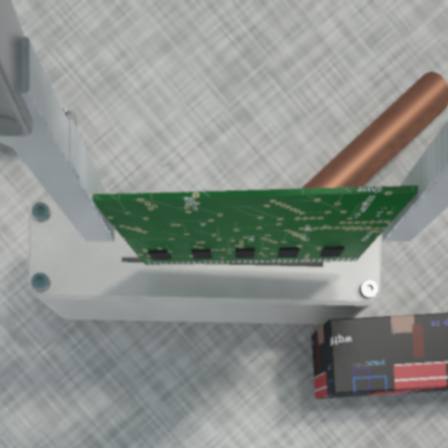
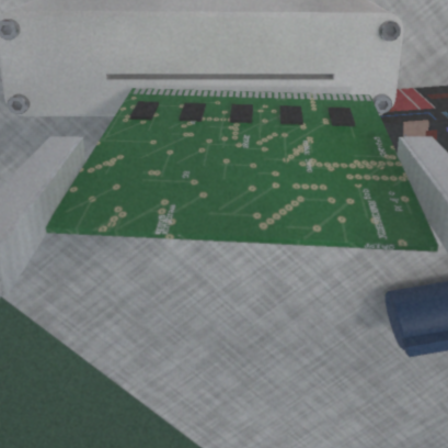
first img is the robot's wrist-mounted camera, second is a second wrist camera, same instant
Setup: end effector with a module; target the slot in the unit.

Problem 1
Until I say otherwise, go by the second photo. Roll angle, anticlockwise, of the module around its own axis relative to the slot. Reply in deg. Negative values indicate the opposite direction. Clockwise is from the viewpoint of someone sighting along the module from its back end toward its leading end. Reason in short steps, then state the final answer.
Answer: Across its leading end, its midline runs from [137, 90] to [364, 96]
Matched to the slot, that would run from [137, 88] to [364, 97]
So it's rolled about 1° anticlockwise
Answer: 1
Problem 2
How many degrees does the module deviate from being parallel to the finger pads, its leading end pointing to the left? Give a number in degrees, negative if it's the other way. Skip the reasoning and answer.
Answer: -3
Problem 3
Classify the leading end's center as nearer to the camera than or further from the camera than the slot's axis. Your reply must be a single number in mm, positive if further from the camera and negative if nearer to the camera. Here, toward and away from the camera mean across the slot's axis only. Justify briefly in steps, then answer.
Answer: The second photo: leading end at [249, 93], slot at [221, 77]
The first photo: leading end at [249, 261], slot at [223, 261]
Let g be the gap along the axis, d the offset away from the second photo's camera, and s the offset to the right in the second photo
s ≈ 8.9 mm
In the second photo it looks 4.8 mm out along the axis: 0.36 g + 0.93 d - 0.08 s = 4.8
In the first photo it looks 1.3 mm out along the axis: 0.35 g - 0.93 d + 0.14 s = 1.3
Solving: g = 7.8 mm, d = 2.9 mm
Answer: 2.9
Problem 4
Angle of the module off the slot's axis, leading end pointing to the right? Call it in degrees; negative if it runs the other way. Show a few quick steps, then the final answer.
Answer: Leading end at [249, 93]
50 mm back along its center line: [239, 210]
If it were straight, that would be at [261, 190]
The difference has a component of 23.2 px to the left
At about 4.88 px/mm, that's 23.2 / 4.88 = 4.8 mm
Its back end leans asin(4.8 / 50) = 6° that way, so its leading end points to the right
Answer: 6
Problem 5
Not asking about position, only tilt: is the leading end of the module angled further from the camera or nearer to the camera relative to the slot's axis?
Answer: Nearer
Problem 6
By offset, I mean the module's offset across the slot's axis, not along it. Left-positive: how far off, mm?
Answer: -8.9 mm
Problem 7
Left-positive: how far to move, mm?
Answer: 8.9 mm
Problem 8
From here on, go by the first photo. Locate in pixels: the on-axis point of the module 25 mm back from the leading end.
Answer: [250, 238]
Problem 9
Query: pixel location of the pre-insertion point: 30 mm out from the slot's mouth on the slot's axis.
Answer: [227, 225]
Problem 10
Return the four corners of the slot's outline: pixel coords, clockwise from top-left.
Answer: [124, 256], [320, 261], [320, 266], [124, 262]
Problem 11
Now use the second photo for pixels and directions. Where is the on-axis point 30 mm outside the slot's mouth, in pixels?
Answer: [219, 117]
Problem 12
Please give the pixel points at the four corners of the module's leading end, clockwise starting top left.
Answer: [137, 87], [364, 94], [364, 98], [137, 92]
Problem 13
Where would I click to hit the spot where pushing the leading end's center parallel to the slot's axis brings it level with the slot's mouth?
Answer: [248, 83]
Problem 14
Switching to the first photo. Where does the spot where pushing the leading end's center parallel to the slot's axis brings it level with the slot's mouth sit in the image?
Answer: [247, 269]
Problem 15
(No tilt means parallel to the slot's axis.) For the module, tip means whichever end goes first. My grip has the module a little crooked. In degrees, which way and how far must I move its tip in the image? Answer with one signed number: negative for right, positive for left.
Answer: 4°
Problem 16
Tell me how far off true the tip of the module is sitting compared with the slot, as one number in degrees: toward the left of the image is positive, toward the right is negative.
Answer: -4°
